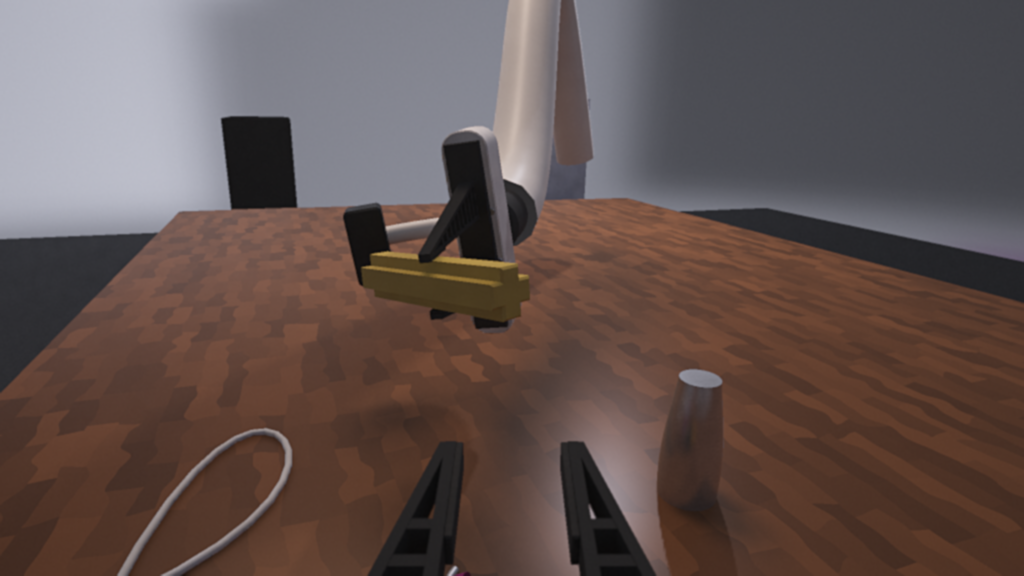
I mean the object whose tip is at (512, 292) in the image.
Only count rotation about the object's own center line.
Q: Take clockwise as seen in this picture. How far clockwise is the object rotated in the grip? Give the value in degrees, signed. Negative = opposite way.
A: 8

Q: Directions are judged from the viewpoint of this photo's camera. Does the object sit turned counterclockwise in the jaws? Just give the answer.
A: no

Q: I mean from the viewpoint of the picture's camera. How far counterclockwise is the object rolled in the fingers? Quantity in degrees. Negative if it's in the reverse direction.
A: -8
